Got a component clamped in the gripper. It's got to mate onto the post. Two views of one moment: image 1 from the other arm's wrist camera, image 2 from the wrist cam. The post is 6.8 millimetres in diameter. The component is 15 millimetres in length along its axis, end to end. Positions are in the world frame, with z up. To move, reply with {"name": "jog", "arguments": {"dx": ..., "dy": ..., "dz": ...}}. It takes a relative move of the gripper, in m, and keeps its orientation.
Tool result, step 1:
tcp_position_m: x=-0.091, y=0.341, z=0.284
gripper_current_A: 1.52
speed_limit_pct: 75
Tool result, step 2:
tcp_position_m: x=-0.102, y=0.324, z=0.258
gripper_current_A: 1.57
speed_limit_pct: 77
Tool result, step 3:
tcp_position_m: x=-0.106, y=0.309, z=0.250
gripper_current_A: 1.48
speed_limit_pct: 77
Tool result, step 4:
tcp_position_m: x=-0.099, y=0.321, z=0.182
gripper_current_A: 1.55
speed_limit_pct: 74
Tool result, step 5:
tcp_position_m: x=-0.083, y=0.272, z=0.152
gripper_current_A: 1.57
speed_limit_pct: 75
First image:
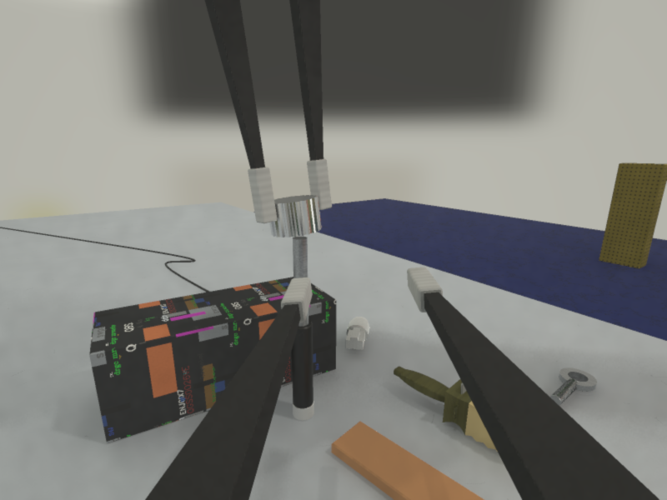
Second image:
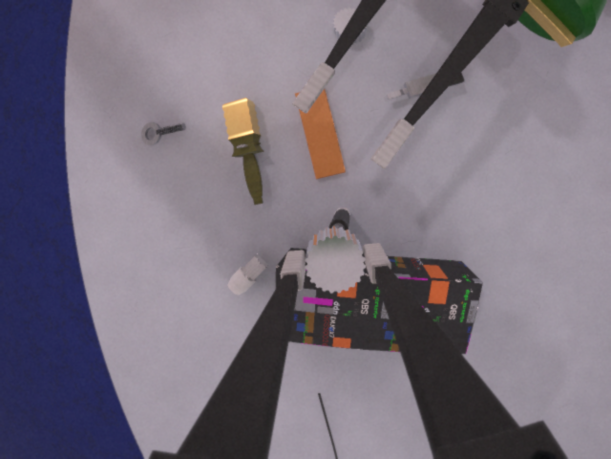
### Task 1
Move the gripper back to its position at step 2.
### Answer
{"name": "jog", "arguments": {"dx": -0.019, "dy": 0.052, "dz": 0.106}}

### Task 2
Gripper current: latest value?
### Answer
1.57 A

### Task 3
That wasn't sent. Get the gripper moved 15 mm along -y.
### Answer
{"name": "jog", "arguments": {"dx": 0.000, "dy": -0.015, "dz": 0.000}}
